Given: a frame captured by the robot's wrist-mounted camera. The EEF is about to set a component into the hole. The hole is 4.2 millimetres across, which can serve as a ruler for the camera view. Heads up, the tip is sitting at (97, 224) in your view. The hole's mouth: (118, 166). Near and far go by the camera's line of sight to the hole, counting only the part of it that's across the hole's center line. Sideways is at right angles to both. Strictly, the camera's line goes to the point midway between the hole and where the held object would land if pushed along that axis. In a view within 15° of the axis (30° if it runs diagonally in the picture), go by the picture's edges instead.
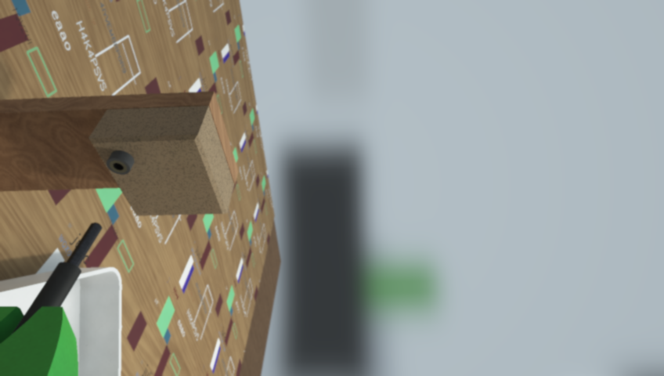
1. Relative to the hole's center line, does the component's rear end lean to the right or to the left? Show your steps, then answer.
Tip at (97, 224)
30 mm back along its center line: (48, 301)
If it were straight, that would be at (57, 301)
The difference has a component of 8.2 px to the left
At about 3.64 px/mm, that's 8.2 / 3.64 = 2.3 mm
Its rear end leans asin(2.3 / 30) = 4° that way, so its tip points to the right
So: Left
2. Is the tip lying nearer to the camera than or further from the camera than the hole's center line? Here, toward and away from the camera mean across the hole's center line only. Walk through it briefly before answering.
Tip at (97, 224), hole at (118, 166)
Gap along the axis ≈ 31.8 mm
Pushed straight in, it lands at (128, 164)
Its miss has a component of 6.4 px nearer to the camera
Scale that way ≈ 1.57 px/mm
Offset = 6.4 / 1.57 = 4.1 mm
So: Nearer
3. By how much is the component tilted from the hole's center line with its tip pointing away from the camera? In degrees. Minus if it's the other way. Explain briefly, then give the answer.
If it were straight, the component would be seen about 58° from end-on
It's seen about 62° from end-on
Its rear end leans 62 - 58 = 4° further from the camera, so its tip points nearer to the camera
So: -4
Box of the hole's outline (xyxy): [112, 162, 123, 170]
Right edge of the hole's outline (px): (123, 168)
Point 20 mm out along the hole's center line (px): (98, 202)
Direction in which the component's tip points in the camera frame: [0.12, -0.72, 0.68]
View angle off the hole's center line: 51 deg
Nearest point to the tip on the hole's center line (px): (85, 227)
